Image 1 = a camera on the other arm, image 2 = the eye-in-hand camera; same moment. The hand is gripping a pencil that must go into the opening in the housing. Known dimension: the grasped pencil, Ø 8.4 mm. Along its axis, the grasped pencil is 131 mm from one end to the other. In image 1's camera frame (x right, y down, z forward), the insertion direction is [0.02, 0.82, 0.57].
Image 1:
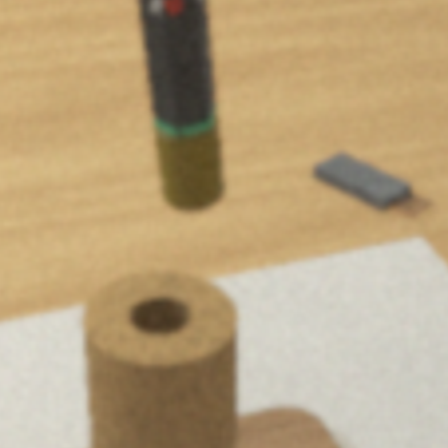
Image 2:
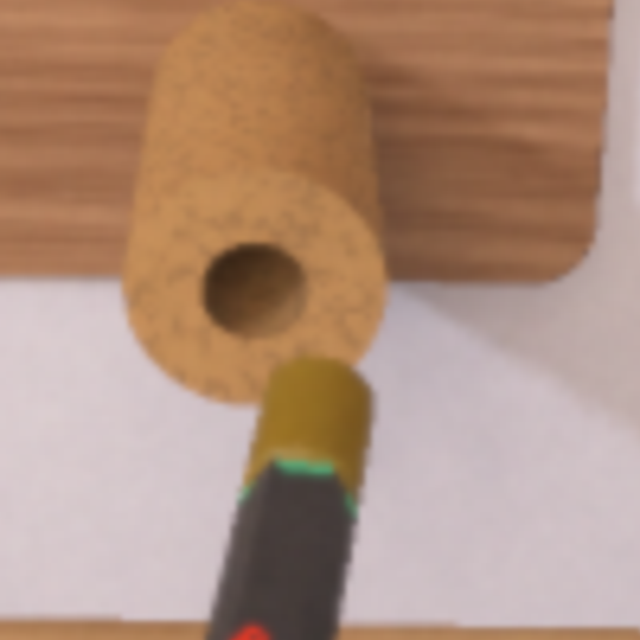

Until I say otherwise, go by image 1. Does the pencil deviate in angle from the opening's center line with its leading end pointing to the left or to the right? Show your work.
Leading end at (194, 196)
20 mm back along its center line: (180, 70)
If it were straight, that would be at (193, 57)
The difference has a component of 13.2 px to the left
At about 8.19 px/mm, that's 13.2 / 8.19 = 1.6 mm
Its back end leans asin(1.6 / 20) = 5° that way, so its leading end points to the right
Answer: Right

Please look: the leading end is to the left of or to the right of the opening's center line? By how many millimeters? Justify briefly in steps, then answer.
Leading end at (194, 196), opening at (160, 315)
Gap along the axis ≈ 18.0 mm
Pushed straight in, it lands at (194, 307)
Its miss has a component of 34.7 px to the right
Scale that way ≈ 7.23 px/mm
Offset = 34.7 / 7.23 = 4.8 mm
Answer: Right, 4.8 mm

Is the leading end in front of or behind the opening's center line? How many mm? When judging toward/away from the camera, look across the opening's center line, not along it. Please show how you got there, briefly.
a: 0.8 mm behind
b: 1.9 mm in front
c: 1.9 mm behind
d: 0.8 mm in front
Image 1: leading end at (194, 196), opening at (160, 315)
Image 2: leading end at (320, 394), opening at (254, 291)
Let g be the gap along the axis, d the offset away from image 1's camera, and s the offset to the right in image 1
s ≈ 4.8 mm
In image 1 it looks 15.5 mm out along the axis: 0.81 g + 0.59 d - 0.01 s = 15.5
In image 2 it looks 7.5 mm out along the axis: 0.44 g - 0.86 d + 0.26 s = 7.5
Solving: g = 17.8 mm, d = 1.9 mm
Answer: c

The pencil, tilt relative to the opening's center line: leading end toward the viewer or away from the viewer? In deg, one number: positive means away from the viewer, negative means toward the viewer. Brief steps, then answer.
If it were straight, the pencil would be seen about 59° from end-on
It's seen about 50° from end-on
Its back end leans 59 - 50 = 9° toward the viewer, so its leading end points away from the viewer
Answer: 9
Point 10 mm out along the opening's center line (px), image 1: (158, 255)
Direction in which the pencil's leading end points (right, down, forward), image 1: [0.10, 0.72, 0.69]
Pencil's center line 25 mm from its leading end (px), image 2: (276, 615)
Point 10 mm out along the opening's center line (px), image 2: (253, 347)
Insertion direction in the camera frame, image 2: [0.09, -0.55, 0.83]
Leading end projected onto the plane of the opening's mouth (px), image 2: (317, 289)

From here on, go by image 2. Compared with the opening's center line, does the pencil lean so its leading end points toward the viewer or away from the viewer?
Toward

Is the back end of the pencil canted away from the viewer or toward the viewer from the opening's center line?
Away
